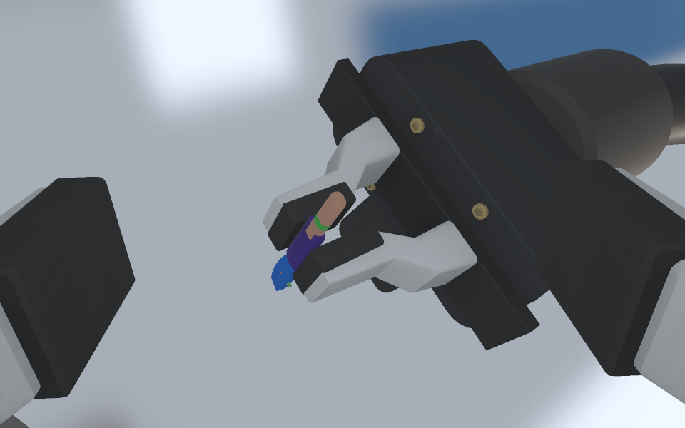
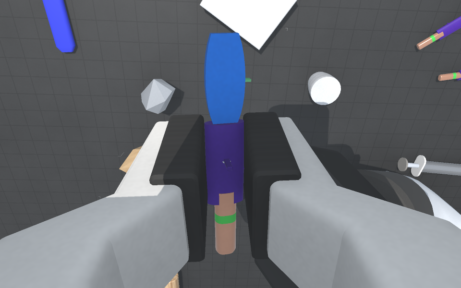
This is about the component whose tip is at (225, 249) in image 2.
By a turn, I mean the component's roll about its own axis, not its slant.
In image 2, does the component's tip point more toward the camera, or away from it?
away
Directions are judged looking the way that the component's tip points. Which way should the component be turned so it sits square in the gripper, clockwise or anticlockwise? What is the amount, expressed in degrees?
clockwise, 9.6°
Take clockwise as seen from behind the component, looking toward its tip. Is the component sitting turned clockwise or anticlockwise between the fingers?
anticlockwise
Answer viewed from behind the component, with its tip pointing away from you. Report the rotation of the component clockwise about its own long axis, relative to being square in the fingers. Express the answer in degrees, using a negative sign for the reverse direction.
-9.6
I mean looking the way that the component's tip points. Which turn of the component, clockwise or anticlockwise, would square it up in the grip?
clockwise
